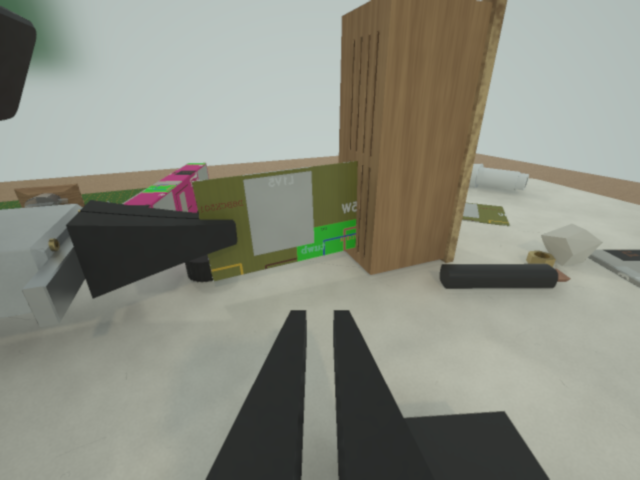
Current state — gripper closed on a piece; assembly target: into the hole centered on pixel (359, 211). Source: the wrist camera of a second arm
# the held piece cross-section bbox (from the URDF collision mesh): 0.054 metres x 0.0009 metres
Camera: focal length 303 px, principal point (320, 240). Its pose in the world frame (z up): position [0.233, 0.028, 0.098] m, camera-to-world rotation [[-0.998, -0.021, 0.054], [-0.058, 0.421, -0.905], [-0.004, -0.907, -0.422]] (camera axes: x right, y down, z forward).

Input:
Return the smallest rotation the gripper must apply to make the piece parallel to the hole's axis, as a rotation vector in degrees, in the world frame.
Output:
[1, -2, -1]
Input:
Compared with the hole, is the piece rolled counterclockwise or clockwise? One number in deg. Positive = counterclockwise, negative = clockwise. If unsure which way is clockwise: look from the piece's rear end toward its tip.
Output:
-0.7
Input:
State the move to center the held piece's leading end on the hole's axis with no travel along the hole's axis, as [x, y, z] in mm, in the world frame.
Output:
[-0.3, 0.7, -2.9]
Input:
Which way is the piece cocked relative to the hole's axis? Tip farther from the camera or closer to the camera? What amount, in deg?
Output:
farther, 0.6 degrees
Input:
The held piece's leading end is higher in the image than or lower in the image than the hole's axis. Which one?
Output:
higher
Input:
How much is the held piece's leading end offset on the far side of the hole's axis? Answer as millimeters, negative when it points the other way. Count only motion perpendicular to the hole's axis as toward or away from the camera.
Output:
-0.3
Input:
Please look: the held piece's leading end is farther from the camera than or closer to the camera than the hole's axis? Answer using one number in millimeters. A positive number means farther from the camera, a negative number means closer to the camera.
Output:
-0.3
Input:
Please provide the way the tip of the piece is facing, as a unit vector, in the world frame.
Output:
[-0.89, -0.45, 0.03]
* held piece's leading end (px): (356, 207)
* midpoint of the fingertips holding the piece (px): (235, 229)
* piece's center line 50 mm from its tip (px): (274, 222)
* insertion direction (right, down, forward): [0.93, -0.16, 0.33]
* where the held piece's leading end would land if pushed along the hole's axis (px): (359, 206)
